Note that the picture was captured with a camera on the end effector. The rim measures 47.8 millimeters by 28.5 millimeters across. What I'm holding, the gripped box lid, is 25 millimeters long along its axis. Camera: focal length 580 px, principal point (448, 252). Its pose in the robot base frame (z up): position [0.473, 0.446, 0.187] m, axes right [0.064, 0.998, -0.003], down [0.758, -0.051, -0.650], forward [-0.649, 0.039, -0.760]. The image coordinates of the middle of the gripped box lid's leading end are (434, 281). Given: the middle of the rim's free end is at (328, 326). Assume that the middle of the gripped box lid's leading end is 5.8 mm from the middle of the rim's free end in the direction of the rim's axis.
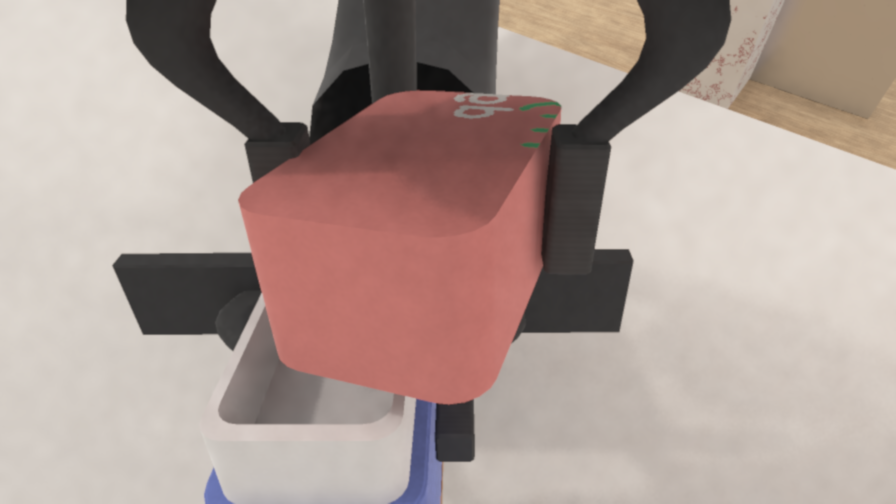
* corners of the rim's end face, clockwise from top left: (281, 251), (420, 250), (400, 441), (189, 441)
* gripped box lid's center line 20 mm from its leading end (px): (426, 172)
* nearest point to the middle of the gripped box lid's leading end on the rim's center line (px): (324, 299)
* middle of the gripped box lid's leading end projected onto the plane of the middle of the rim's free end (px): (435, 308)
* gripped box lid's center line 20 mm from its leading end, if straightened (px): (429, 173)
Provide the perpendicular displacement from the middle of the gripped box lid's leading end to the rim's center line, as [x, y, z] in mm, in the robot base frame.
[3.1, -18.2, 1.0]
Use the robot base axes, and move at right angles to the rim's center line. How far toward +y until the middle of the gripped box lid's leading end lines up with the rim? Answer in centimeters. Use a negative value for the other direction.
-1.82
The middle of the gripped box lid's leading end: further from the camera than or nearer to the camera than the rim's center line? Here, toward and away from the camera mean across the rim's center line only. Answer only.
further
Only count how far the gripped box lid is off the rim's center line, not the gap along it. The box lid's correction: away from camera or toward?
Toward the camera.
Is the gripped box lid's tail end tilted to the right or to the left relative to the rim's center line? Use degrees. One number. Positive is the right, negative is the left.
-1
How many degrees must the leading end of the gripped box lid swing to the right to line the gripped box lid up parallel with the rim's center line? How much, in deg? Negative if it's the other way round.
-1
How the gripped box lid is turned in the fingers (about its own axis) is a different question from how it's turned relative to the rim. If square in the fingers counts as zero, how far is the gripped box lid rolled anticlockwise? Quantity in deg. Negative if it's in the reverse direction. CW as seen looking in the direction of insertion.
-18
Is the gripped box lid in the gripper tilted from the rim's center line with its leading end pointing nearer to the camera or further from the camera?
nearer
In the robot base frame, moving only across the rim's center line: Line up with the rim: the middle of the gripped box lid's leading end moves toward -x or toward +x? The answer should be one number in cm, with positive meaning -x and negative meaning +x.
-0.31
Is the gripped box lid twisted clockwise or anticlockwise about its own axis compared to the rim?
clockwise
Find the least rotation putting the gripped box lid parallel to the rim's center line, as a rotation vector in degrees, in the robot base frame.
[-1, 1, 0]
